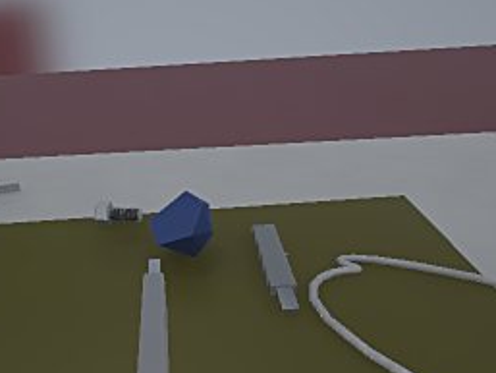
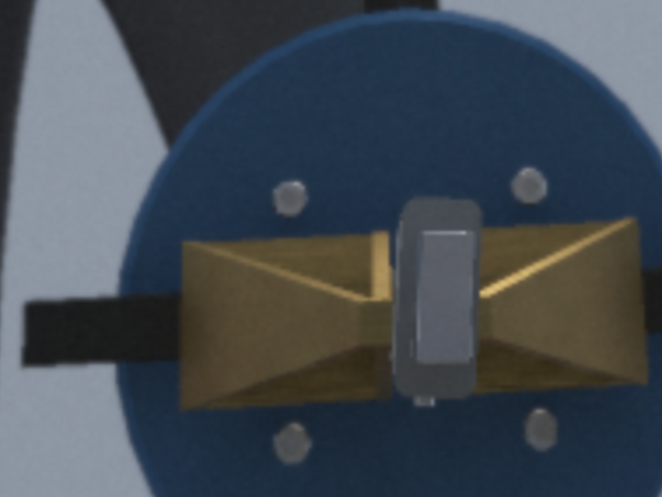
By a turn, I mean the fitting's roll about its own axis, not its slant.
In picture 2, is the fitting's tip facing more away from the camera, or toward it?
Toward

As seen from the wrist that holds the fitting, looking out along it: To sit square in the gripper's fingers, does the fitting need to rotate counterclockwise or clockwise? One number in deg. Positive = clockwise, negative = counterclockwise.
5

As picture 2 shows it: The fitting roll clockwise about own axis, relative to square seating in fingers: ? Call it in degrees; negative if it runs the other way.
5
